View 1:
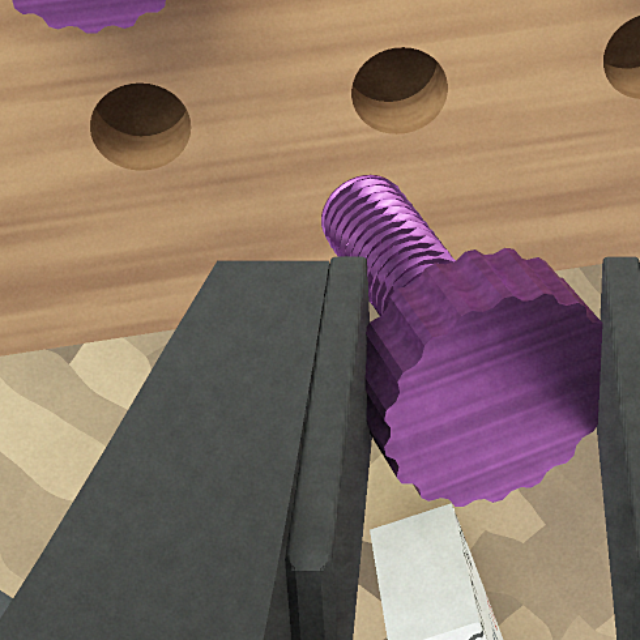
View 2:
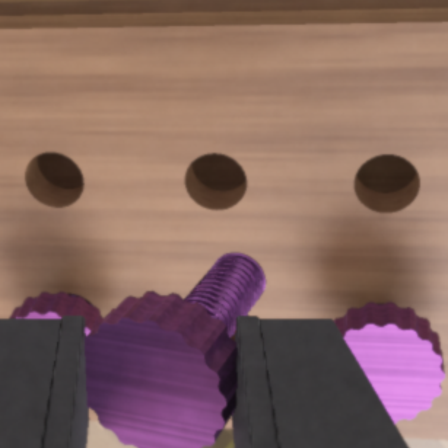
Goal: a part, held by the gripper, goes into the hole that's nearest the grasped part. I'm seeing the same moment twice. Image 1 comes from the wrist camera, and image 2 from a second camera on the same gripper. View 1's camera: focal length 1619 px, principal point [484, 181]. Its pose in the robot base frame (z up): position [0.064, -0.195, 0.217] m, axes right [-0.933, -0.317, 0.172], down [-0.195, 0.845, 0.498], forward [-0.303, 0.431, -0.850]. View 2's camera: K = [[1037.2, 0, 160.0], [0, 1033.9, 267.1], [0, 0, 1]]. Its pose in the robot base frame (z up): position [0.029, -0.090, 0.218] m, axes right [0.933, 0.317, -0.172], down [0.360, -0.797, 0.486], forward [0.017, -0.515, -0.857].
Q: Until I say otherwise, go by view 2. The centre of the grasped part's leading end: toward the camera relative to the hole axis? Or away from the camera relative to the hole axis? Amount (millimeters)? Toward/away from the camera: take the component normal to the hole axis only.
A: Away, 0.4 mm
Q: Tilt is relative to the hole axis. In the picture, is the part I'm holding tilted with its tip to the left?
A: No
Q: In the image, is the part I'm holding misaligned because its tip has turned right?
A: Yes
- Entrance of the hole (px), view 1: [399, 91]
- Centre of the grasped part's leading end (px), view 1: [360, 211]
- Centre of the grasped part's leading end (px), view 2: [240, 276]
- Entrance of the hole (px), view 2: [215, 182]
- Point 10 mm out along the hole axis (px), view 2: [204, 219]
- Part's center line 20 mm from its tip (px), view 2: [159, 377]
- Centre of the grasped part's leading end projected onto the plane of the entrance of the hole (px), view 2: [257, 195]
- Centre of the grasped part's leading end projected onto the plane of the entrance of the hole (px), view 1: [333, 80]
